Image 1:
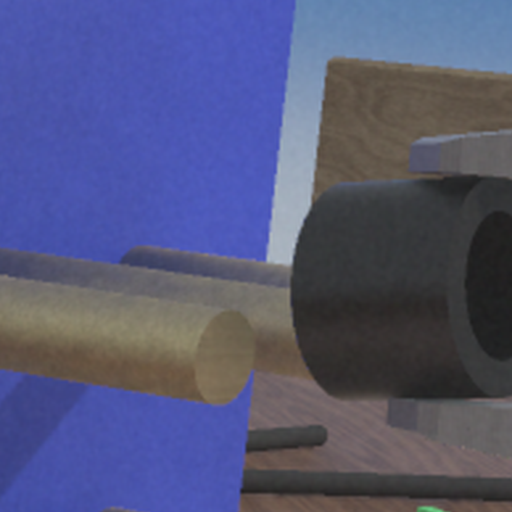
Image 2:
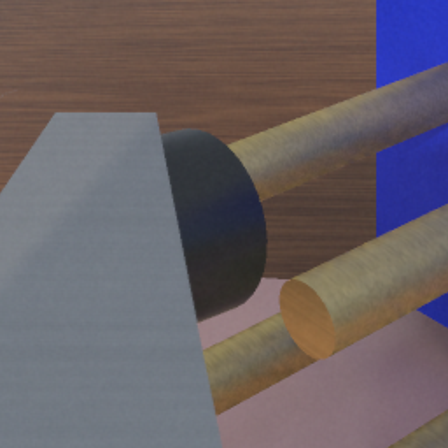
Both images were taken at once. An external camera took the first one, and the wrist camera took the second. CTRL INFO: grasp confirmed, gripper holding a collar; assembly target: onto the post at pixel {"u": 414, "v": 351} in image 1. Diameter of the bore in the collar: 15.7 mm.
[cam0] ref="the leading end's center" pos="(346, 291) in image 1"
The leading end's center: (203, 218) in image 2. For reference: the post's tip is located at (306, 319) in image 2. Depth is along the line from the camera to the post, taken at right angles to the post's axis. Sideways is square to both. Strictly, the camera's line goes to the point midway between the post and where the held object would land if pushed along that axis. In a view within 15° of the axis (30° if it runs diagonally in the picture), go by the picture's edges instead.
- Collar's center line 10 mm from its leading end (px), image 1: (428, 288)
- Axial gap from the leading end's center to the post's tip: 2.0 mm
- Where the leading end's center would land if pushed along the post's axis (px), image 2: (216, 213)
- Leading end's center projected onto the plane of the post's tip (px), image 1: (331, 289)
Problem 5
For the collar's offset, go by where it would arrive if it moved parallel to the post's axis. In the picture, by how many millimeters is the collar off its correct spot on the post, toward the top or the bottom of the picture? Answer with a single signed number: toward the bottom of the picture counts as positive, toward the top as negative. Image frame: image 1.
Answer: -5.4 mm
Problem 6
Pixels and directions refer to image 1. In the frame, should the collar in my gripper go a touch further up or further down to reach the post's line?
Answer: down
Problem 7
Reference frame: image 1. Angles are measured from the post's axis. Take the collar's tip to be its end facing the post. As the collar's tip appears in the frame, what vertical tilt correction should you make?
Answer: Tip tilted up
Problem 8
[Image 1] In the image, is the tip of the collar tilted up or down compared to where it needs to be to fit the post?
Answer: down
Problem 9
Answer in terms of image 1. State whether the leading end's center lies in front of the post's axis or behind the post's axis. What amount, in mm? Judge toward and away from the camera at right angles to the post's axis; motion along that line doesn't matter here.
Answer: 17.6 mm in front
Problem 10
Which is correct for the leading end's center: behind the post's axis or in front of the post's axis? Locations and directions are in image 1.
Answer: In front
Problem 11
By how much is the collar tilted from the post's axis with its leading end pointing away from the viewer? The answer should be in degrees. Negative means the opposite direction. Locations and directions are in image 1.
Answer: -4
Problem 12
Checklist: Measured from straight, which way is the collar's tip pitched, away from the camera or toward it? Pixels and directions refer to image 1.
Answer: The tip is pitched 4° toward the camera.
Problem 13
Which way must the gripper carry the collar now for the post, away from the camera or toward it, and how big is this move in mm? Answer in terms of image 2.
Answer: Toward the camera, 9.0 mm.
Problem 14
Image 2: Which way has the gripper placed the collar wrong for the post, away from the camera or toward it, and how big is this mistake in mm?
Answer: Away from the camera, 9.0 mm.
